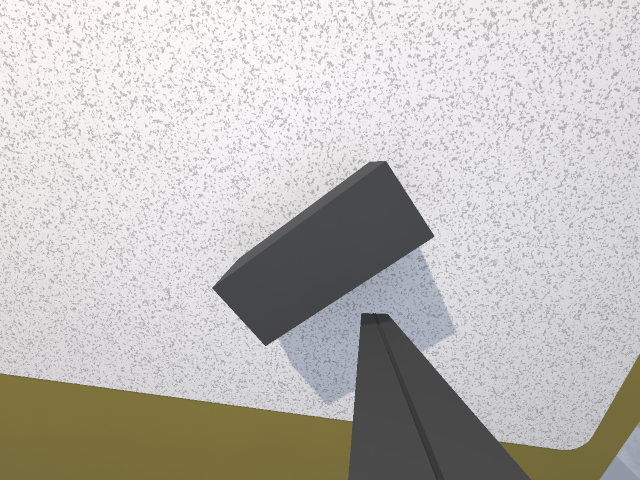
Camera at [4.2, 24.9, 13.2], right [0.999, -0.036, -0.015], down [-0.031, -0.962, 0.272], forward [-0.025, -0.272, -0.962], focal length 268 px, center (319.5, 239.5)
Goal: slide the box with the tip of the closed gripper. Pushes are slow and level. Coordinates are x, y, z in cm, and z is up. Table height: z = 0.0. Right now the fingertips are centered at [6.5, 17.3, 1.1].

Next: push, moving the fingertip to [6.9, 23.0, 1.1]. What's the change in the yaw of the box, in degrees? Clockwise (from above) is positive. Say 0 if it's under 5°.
-26
